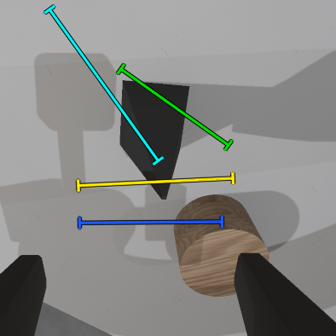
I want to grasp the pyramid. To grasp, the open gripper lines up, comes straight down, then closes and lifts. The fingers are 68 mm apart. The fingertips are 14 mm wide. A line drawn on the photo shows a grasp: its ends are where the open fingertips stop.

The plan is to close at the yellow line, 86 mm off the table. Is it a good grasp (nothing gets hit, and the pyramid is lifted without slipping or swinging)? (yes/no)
yes
